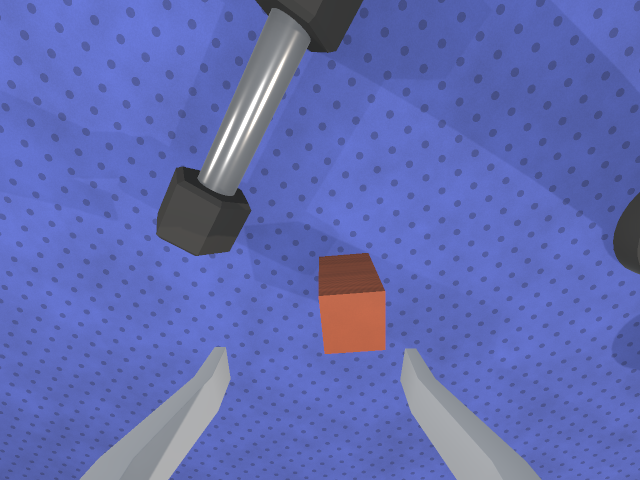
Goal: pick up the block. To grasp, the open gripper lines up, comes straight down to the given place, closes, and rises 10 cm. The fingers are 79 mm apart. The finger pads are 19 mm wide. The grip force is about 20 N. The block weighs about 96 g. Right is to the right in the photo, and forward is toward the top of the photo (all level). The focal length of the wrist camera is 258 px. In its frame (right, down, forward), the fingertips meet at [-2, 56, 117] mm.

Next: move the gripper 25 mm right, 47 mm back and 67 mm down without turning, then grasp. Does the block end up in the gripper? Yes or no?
No
